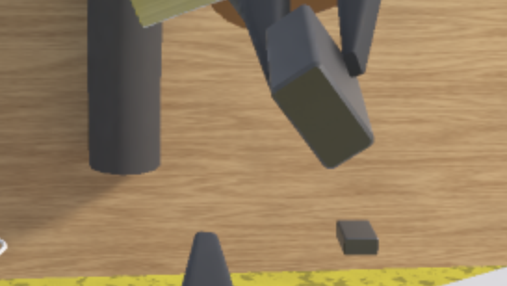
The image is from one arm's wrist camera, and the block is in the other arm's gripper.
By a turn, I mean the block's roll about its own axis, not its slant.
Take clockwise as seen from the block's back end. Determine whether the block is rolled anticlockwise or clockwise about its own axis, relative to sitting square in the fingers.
Clockwise

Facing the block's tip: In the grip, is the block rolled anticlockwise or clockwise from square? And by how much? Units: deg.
Anticlockwise, 14 degrees

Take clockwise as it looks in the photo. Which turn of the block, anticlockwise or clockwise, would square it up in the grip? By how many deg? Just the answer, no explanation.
Clockwise, 14 degrees

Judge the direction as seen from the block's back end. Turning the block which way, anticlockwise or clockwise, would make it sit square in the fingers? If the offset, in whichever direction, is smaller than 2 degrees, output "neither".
Anticlockwise
